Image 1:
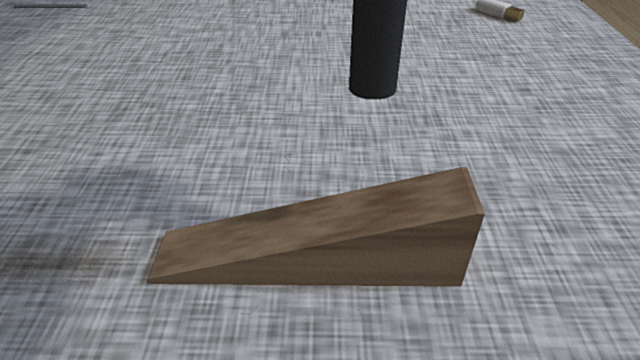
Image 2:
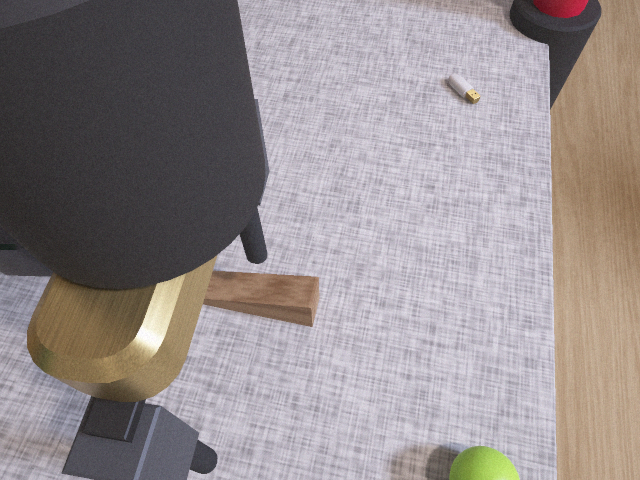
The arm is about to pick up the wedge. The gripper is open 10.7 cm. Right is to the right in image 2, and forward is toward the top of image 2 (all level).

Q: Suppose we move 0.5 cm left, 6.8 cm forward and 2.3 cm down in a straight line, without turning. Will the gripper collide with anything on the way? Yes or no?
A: No
